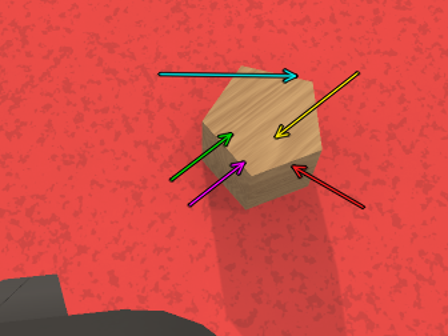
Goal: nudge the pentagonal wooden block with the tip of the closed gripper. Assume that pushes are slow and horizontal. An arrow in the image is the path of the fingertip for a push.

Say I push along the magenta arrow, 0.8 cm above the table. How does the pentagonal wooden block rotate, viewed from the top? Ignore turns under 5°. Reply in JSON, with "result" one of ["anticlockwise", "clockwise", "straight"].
{"result": "straight"}
